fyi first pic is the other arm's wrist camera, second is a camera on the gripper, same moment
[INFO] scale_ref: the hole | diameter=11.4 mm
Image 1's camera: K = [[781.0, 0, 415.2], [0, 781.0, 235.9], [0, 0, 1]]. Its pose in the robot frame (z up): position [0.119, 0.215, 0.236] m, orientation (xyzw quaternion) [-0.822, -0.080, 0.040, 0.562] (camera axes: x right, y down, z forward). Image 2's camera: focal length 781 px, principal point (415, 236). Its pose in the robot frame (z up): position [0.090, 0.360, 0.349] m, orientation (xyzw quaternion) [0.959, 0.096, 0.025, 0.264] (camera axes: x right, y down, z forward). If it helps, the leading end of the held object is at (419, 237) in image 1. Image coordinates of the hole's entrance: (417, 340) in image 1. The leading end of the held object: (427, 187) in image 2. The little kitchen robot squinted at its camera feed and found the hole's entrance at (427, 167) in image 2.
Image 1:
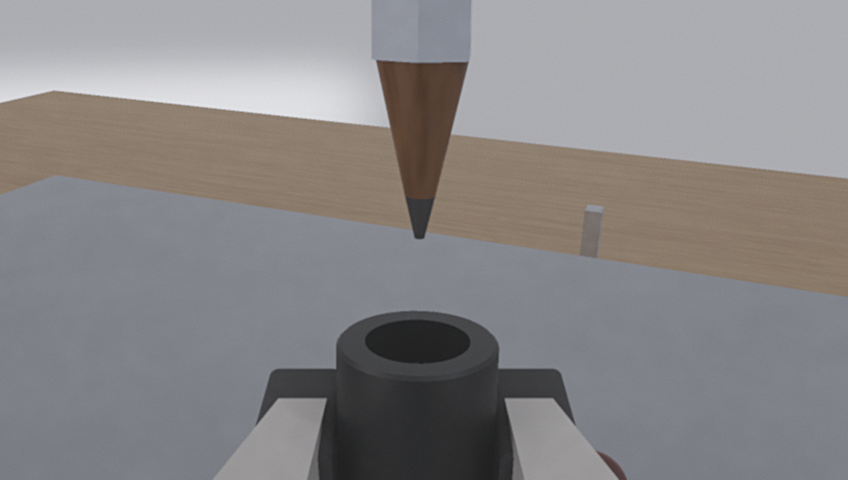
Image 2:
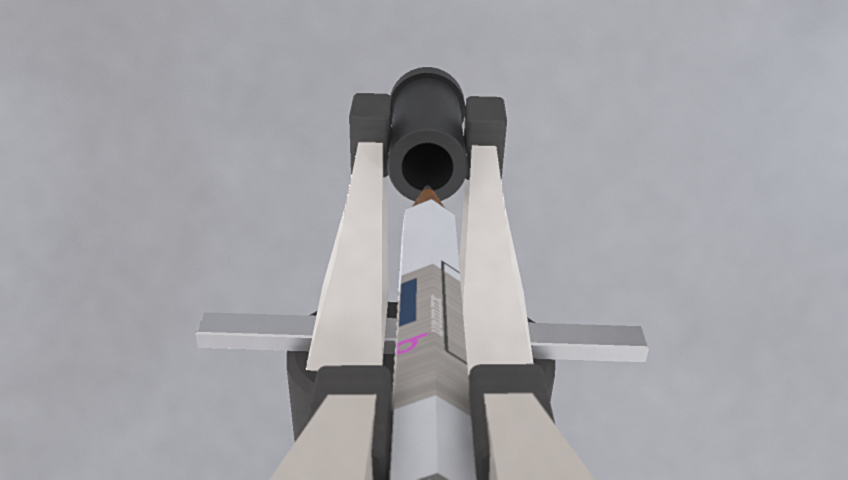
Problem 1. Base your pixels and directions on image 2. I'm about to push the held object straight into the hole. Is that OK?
Yes. It's lined up and straight, so guide it straight in.
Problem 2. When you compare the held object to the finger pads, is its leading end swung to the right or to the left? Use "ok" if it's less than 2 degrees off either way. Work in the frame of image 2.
ok
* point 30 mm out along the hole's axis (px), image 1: (422, 53)
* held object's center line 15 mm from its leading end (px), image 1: (421, 90)
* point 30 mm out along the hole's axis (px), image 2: (428, 226)
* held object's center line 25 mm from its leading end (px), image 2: (428, 242)
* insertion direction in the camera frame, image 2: [0.01, -0.44, 0.90]
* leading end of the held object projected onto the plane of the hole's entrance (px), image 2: (427, 167)
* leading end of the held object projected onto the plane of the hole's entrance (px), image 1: (417, 340)
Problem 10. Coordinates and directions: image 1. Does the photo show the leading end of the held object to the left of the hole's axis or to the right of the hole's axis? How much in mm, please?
0.0 mm
